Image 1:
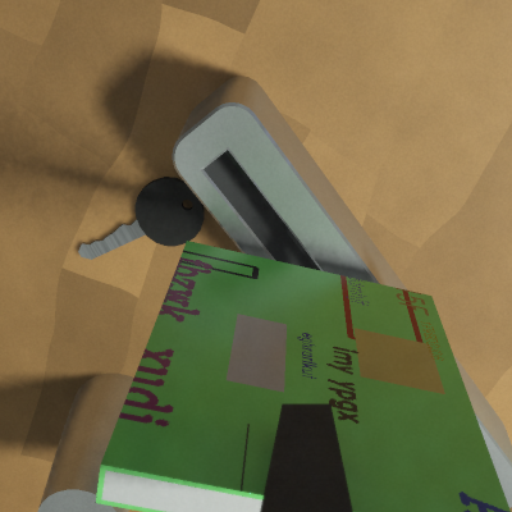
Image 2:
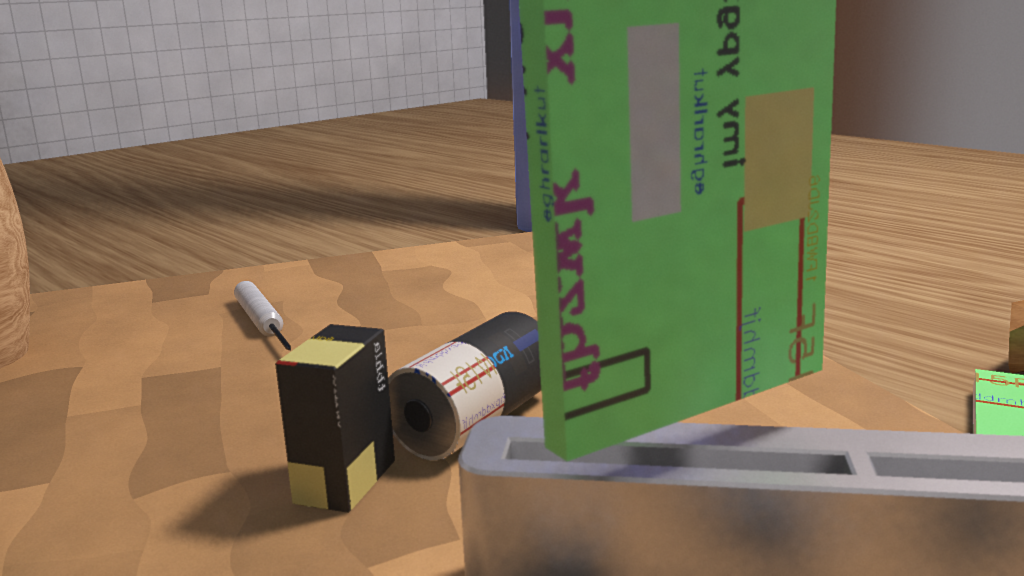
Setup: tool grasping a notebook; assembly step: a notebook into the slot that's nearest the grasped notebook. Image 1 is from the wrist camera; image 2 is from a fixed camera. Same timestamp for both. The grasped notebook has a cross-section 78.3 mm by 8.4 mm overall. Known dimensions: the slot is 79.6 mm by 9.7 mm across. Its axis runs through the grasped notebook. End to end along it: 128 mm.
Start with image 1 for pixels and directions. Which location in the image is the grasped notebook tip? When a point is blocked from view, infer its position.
[308, 281]

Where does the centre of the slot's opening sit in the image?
[294, 261]

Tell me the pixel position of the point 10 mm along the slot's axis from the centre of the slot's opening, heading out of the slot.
[293, 272]

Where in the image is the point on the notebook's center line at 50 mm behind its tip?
[309, 347]

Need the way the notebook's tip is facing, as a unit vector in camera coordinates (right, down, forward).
[0.00, -0.51, 0.86]

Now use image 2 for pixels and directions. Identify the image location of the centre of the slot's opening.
[673, 454]

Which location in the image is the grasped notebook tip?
[693, 406]

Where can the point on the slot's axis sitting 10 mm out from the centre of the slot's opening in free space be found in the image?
[674, 416]

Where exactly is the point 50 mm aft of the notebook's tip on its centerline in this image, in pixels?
[692, 196]

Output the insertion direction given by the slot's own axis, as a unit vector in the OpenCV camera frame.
[0.03, 0.95, 0.32]

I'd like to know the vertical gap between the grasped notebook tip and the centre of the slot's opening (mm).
11.8 mm

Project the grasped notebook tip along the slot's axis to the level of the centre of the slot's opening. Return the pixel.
[692, 450]

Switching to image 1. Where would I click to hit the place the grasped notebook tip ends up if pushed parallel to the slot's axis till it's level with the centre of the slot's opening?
[308, 267]

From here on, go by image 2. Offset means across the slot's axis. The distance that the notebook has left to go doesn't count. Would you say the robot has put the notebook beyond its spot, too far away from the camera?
Yes

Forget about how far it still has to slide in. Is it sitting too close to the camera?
No

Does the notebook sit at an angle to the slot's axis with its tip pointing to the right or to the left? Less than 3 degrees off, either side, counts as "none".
none

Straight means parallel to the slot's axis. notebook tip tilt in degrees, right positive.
2.0

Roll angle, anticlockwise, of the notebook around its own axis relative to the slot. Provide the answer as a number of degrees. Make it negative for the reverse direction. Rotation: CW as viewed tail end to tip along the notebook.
+40.3

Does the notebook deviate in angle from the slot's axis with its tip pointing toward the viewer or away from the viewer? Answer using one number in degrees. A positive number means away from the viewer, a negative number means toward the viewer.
-1.5

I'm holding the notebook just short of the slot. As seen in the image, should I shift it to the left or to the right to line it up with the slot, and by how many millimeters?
To the left, 4.3 mm

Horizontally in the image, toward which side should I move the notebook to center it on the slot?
The left.

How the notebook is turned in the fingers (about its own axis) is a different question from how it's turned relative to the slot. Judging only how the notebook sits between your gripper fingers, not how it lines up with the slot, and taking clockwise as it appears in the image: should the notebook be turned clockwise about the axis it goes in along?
No

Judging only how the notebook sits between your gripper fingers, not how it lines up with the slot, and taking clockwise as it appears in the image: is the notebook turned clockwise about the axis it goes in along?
Yes

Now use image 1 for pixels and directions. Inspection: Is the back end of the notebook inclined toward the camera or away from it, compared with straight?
The back end is inclined 2.5° toward the camera.
